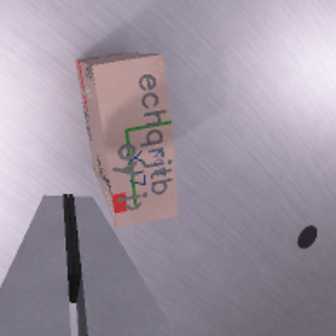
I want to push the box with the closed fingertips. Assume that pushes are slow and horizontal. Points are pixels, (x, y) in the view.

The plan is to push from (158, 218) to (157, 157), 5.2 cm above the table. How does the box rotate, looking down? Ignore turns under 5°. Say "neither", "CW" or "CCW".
CCW
